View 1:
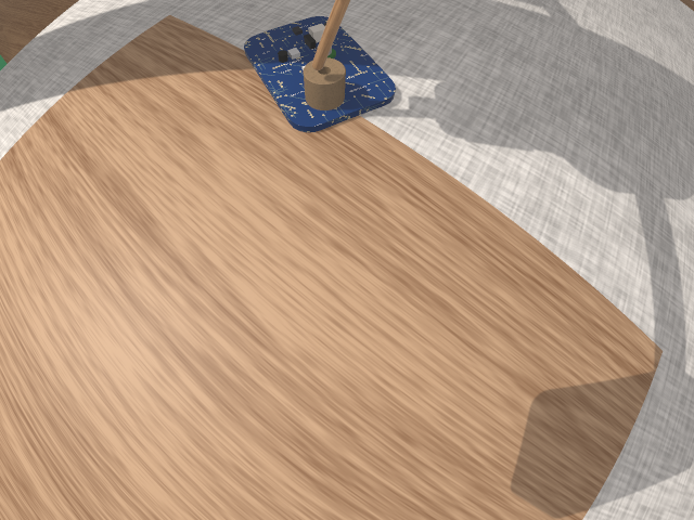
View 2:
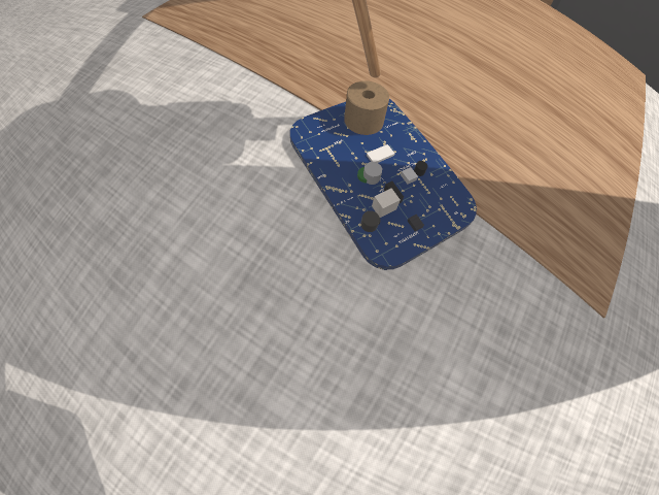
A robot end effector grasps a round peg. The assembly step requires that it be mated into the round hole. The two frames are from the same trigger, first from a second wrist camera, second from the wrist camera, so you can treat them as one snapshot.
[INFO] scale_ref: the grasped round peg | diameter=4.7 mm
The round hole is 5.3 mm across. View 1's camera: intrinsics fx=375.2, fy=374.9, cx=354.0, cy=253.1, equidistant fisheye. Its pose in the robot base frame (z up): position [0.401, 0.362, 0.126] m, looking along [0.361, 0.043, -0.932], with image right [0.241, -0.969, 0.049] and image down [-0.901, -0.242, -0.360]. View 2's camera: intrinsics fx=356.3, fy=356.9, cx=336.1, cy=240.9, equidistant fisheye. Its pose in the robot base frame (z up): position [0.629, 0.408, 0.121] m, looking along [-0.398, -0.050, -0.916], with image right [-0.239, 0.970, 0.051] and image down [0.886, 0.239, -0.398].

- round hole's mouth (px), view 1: (324, 70)
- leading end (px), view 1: (316, 68)
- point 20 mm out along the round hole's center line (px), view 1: (323, 32)
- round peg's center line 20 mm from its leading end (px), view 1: (330, 30)
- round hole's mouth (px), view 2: (368, 94)
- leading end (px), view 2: (376, 76)
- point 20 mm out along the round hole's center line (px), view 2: (374, 56)
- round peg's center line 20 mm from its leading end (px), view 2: (367, 37)
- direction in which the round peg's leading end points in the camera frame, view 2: [0.23, 0.40, 0.89]
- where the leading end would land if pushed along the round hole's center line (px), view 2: (374, 85)
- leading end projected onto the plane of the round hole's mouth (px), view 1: (316, 78)

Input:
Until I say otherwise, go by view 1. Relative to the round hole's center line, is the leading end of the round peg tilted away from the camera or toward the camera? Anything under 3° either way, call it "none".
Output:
none

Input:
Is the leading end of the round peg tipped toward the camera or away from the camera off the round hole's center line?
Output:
away

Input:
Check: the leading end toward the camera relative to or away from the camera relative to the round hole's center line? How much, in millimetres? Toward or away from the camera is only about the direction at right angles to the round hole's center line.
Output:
toward, 5.2 mm

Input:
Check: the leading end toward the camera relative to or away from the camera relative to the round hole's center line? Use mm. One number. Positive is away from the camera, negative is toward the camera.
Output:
-5.2

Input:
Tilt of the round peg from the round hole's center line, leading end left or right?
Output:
left

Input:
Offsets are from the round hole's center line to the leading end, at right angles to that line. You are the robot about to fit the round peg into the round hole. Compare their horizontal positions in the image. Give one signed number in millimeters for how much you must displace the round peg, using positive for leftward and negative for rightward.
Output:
-3.2 mm
